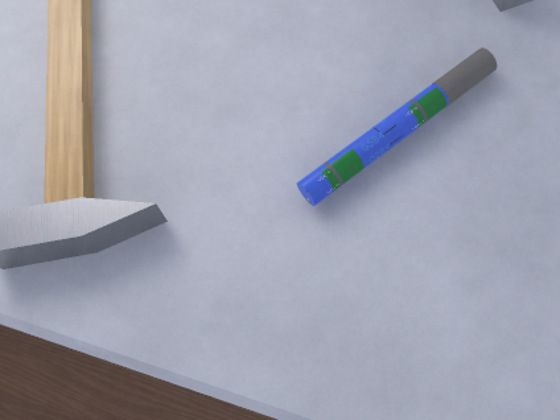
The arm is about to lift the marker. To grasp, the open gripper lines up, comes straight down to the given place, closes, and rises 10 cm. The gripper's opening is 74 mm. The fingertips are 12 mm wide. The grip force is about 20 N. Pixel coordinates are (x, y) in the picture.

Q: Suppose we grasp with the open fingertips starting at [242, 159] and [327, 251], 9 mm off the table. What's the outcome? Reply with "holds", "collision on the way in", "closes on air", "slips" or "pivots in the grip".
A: closes on air
